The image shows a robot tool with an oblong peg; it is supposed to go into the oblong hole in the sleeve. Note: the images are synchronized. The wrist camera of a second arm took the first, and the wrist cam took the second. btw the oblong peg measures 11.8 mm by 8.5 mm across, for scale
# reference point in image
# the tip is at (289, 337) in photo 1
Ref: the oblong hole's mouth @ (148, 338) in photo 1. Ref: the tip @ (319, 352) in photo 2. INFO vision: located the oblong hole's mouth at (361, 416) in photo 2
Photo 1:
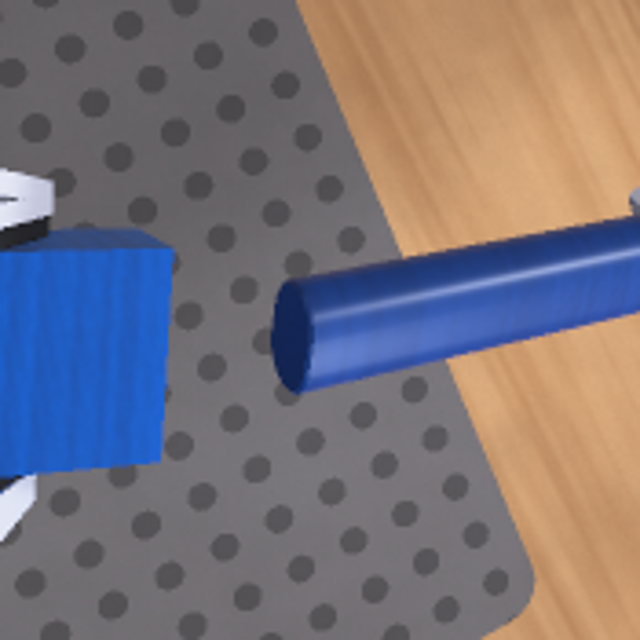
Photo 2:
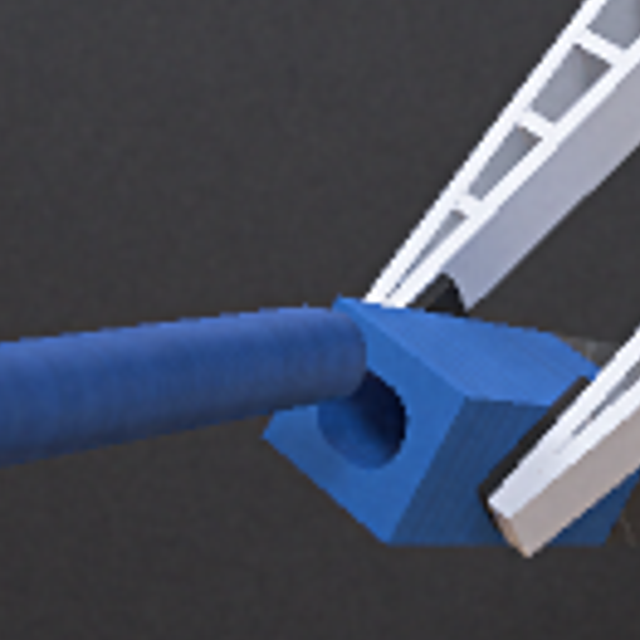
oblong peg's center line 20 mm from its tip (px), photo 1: (461, 300)
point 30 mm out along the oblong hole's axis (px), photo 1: (429, 323)
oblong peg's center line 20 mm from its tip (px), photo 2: (177, 375)
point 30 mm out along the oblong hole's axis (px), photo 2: (152, 397)
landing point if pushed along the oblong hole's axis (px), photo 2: (396, 362)
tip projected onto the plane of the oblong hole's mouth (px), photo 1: (163, 344)

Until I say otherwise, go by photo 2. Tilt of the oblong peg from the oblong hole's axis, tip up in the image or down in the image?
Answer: up

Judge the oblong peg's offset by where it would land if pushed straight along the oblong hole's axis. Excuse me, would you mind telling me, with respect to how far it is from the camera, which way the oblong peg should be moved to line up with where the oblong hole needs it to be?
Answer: Farther from the camera

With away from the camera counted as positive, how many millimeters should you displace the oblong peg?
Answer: 3 mm

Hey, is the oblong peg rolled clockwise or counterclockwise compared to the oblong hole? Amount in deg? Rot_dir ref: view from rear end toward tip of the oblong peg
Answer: counterclockwise, 23°

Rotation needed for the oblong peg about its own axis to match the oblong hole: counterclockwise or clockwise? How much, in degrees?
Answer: clockwise, 23°

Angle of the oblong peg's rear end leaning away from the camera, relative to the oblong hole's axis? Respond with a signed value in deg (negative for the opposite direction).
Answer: -2

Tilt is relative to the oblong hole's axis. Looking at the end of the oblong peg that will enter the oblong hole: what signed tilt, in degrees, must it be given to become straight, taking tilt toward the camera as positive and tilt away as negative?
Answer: 2°
